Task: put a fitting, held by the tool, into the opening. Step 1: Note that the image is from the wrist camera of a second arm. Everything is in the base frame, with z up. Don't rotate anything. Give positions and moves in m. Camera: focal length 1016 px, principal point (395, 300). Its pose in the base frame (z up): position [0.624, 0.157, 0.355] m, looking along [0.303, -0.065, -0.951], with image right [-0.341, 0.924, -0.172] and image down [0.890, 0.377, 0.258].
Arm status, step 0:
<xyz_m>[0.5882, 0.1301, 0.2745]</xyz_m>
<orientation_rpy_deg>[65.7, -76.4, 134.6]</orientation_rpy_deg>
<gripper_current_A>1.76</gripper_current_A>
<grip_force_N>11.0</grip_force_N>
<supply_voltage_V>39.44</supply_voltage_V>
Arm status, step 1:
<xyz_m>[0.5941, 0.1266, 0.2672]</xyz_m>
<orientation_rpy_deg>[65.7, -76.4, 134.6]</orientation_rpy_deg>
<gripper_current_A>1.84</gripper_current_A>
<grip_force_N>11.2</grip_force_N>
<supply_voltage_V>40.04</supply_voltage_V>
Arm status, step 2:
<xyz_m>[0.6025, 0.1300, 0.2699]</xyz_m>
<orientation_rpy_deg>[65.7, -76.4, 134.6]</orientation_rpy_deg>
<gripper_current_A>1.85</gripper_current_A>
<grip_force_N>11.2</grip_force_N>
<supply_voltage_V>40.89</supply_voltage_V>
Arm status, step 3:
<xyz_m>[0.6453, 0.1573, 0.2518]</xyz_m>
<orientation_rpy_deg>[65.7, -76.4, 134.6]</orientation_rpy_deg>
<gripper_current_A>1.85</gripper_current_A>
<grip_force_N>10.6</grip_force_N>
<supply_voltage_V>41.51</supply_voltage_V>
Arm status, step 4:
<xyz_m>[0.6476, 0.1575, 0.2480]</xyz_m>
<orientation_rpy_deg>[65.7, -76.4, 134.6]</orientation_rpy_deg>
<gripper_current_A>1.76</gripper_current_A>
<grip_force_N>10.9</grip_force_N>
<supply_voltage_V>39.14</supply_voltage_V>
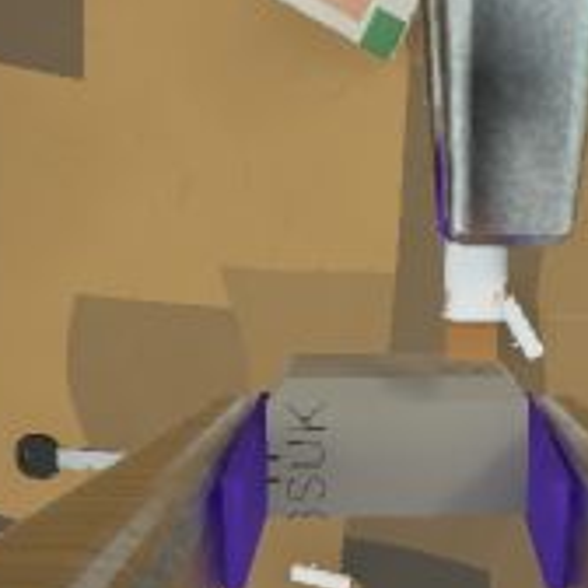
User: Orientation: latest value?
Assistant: [65.7, -76.4, 134.6]
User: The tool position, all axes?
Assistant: [0.6476, 0.1575, 0.2480]
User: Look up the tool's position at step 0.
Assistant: [0.5882, 0.1301, 0.2745]
